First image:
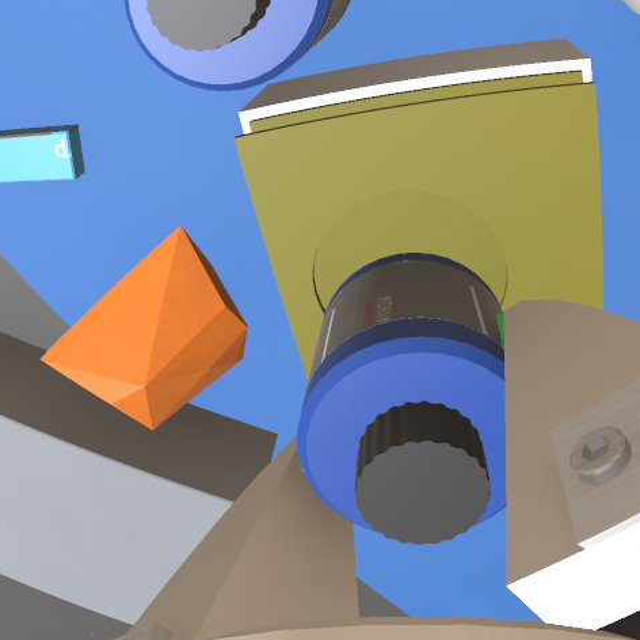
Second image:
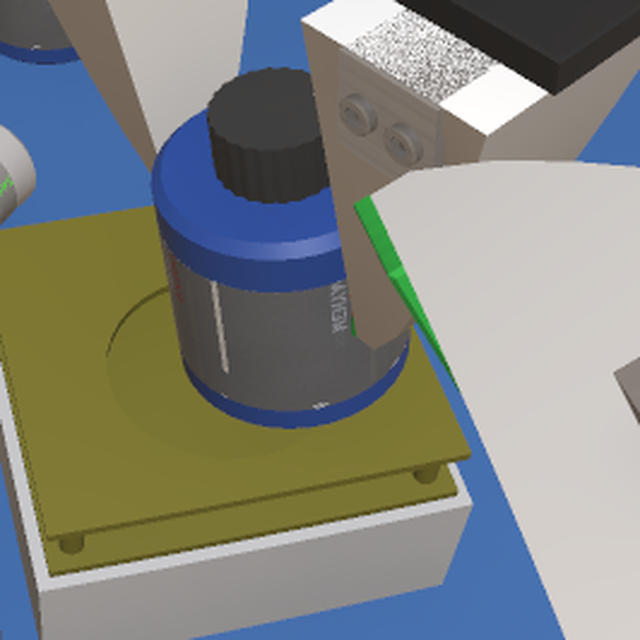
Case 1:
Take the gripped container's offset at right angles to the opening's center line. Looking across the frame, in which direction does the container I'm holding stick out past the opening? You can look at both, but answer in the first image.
To the right.
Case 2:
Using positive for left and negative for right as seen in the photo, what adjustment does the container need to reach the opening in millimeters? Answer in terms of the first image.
+1.7 mm
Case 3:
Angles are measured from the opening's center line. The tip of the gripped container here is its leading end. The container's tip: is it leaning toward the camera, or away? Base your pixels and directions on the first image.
away
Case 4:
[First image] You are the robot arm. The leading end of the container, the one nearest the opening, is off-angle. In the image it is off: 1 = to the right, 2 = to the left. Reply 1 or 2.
2
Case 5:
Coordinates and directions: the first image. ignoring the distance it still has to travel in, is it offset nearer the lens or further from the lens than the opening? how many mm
further from the lens, 14.2 mm
